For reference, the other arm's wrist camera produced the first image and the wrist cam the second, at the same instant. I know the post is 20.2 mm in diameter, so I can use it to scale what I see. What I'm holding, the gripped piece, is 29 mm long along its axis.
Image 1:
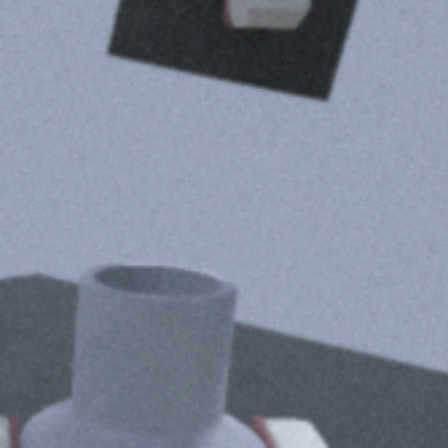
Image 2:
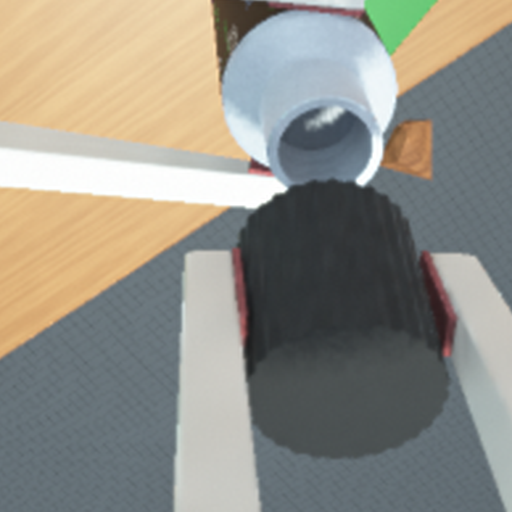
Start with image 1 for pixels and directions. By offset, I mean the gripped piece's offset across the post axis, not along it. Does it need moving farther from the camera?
Yes.
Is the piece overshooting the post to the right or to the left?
right
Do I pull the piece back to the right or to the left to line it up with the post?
left
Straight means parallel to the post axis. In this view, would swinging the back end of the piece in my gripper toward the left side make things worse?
No
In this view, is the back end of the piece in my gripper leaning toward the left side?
No
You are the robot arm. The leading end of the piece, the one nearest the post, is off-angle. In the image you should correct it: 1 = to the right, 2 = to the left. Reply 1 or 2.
1
